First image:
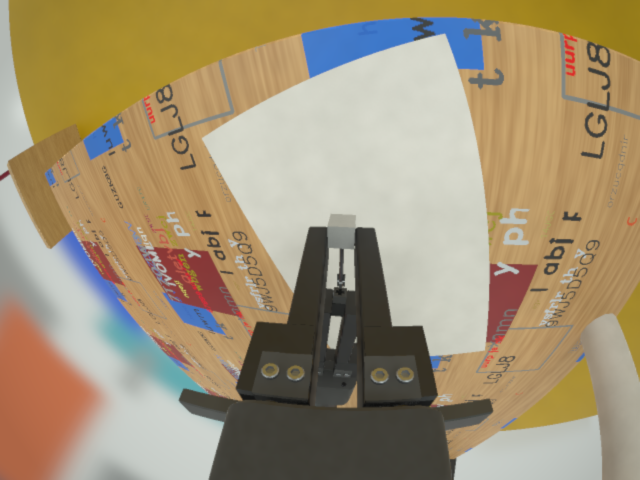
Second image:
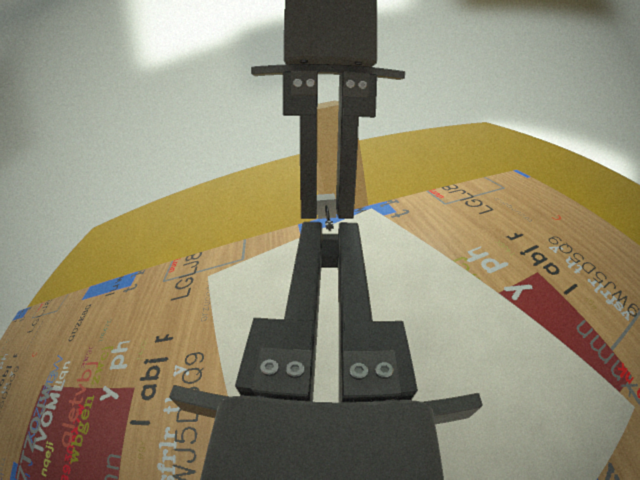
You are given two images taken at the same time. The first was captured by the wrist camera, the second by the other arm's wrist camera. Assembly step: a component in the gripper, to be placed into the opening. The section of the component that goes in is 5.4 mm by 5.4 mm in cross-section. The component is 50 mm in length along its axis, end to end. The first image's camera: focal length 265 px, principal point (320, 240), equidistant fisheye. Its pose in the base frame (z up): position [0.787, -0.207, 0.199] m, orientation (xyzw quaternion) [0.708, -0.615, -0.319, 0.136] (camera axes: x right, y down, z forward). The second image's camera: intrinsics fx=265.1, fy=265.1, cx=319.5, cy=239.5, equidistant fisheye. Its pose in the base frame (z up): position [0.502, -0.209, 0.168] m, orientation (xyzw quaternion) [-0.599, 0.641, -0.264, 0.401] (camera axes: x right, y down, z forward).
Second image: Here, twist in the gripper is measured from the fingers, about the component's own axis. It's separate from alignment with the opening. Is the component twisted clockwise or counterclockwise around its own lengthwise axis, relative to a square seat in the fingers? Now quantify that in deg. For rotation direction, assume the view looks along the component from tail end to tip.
Can't tell exactly from this view: probably between 13° clockwise and 21° counterclockwise. I'd look again from closer, or from another side.
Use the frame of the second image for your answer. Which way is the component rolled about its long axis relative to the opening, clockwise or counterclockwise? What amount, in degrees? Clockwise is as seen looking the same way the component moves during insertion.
Hard to tell from this view: somewhere between 33° clockwise and 1° counterclockwise. A closer look or another angle would help.
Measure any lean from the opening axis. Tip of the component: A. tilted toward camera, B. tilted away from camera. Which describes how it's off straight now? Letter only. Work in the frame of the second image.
A
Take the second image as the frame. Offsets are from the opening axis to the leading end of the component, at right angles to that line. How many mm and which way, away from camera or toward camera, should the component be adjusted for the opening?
2.8 mm away from the camera.
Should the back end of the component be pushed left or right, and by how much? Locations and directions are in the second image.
Right, 5°
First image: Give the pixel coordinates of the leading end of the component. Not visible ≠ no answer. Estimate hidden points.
(340, 285)
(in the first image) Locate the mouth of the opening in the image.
(340, 291)
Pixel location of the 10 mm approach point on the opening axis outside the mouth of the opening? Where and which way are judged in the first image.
(341, 282)
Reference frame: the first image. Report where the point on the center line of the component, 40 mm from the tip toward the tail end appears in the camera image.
(342, 234)
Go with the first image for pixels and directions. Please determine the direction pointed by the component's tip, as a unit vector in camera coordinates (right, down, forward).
[0.03, 0.85, 0.52]
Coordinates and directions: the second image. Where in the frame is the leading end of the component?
(329, 228)
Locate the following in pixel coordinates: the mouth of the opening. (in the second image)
(330, 239)
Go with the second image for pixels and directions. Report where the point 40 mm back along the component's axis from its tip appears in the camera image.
(326, 207)
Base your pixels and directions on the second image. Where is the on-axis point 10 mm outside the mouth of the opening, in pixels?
(330, 231)
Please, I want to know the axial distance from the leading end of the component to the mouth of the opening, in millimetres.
9.6 mm
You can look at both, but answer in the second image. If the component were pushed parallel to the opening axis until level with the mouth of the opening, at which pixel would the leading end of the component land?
(329, 235)
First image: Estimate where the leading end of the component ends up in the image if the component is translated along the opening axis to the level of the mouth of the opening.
(339, 294)
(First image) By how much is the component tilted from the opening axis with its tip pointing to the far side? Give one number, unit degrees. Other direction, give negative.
-5
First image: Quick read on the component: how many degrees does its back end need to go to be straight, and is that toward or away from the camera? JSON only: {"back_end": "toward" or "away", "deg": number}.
{"back_end": "toward", "deg": 5}
